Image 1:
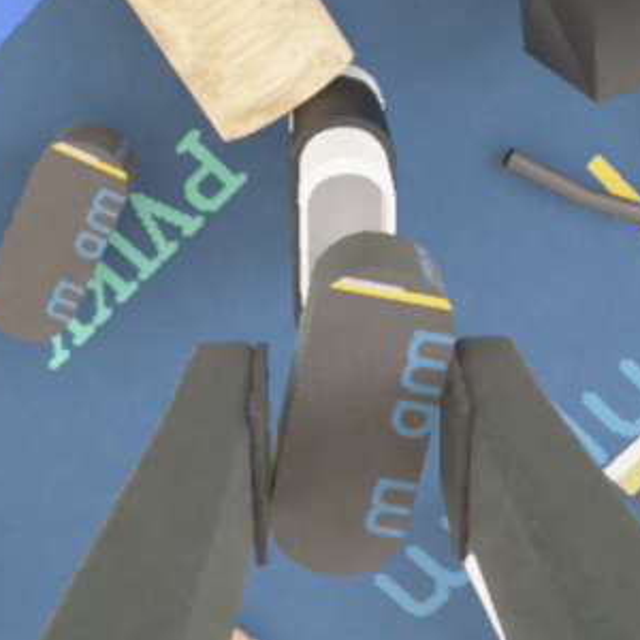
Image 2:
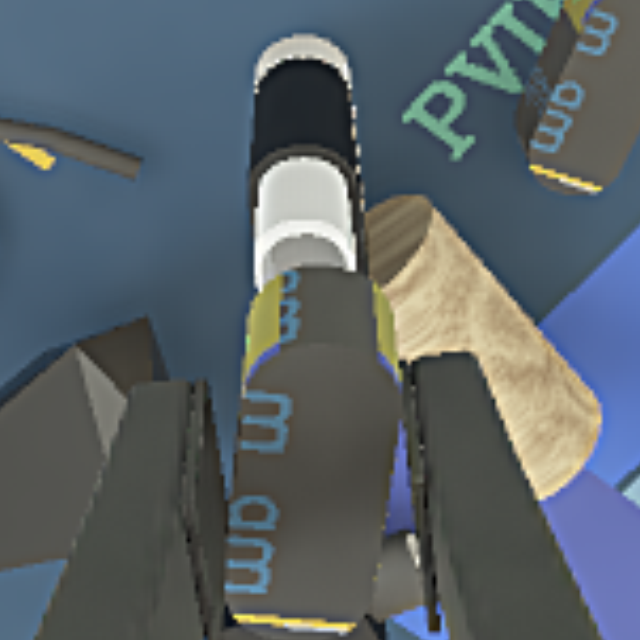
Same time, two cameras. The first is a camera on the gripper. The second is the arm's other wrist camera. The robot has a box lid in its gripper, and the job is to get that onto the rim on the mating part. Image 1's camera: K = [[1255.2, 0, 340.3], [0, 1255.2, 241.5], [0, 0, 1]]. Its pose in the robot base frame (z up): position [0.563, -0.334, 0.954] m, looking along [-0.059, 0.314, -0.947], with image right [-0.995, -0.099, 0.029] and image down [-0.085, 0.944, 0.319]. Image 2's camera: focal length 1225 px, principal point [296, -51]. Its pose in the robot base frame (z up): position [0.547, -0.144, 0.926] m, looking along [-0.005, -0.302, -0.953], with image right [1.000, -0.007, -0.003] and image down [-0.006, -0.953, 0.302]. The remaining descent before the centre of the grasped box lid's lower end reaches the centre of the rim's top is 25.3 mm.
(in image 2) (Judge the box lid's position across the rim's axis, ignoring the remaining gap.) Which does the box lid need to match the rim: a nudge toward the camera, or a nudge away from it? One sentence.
It needs a nudge away from the camera.
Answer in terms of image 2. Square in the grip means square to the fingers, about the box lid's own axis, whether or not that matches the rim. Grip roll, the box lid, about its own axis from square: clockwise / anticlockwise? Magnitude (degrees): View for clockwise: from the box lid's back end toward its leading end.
clockwise, 13°
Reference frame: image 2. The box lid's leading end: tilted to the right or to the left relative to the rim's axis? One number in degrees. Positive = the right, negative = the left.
0
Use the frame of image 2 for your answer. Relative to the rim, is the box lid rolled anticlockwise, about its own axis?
no
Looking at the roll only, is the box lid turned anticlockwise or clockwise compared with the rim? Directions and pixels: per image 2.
clockwise
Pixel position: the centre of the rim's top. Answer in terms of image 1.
[348, 280]
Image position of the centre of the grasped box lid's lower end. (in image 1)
[354, 377]
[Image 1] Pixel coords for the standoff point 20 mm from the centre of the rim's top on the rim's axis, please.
[352, 326]
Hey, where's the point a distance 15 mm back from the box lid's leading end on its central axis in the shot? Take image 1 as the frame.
[359, 421]
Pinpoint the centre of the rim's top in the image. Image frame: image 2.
[313, 336]
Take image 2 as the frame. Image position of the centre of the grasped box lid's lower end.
[310, 408]
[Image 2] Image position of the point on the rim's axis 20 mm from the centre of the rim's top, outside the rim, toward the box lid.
[314, 420]
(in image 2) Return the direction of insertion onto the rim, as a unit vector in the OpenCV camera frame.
[0.00, -0.30, 0.95]
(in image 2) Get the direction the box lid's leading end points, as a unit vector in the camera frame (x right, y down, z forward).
[0.01, -0.32, 0.95]
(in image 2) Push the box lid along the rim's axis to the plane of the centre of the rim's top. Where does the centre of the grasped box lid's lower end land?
[308, 303]
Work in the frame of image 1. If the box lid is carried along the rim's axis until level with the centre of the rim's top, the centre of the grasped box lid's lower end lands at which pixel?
[348, 314]
